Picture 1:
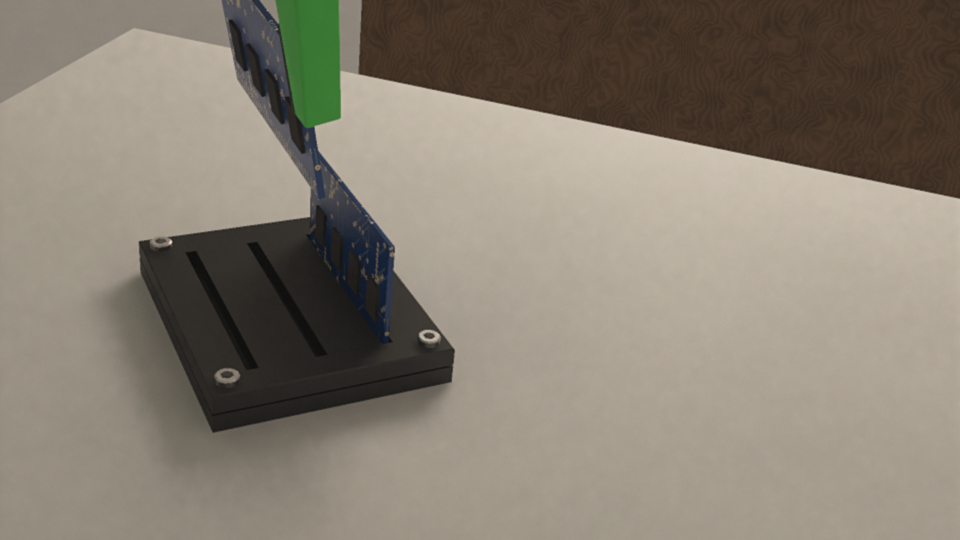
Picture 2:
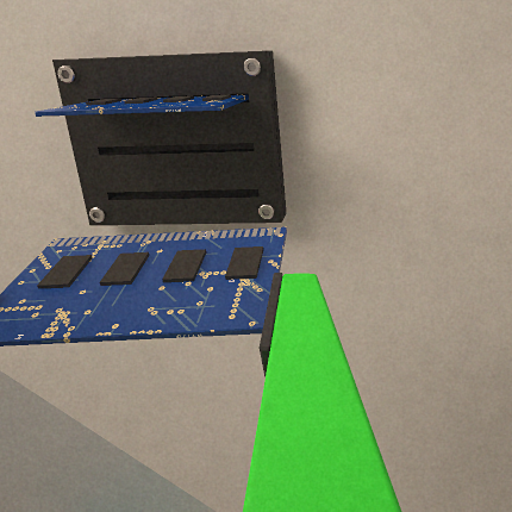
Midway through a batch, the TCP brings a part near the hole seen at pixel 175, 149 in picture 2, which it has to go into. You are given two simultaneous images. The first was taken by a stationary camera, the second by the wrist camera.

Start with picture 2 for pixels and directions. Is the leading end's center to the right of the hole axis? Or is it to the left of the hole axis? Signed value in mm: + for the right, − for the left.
24.7

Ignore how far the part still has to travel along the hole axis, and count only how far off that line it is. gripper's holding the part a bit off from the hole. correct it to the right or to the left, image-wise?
to the left

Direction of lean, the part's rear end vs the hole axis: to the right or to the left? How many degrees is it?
right, 4.2 deg

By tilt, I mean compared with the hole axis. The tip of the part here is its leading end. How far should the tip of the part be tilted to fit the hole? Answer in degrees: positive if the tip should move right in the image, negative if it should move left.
+4.2°

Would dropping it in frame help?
No

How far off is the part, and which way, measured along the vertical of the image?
9.2 mm toward the bottom

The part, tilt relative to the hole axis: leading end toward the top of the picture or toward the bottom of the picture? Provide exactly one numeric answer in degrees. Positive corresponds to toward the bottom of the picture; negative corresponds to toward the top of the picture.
-10.6

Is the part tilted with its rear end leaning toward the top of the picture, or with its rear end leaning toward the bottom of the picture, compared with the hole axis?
down
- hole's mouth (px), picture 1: x=284, y=295
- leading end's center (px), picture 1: x=278, y=134
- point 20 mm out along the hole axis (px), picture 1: x=285, y=234
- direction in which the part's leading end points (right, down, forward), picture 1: [0.05, 0.78, 0.63]
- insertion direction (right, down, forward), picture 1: [-0.09, 0.85, 0.51]
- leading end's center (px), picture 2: x=171, y=234
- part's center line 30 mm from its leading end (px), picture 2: x=123, y=316
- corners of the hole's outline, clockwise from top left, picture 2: x=97, y=147, x=253, y=142, x=254, y=151, x=99, y=155
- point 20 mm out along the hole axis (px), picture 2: x=151, y=161
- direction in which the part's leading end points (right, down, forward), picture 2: [-0.02, -0.47, 0.88]
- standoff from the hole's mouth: 62.6 mm
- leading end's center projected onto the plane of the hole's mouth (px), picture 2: x=238, y=172
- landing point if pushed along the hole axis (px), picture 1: x=276, y=347
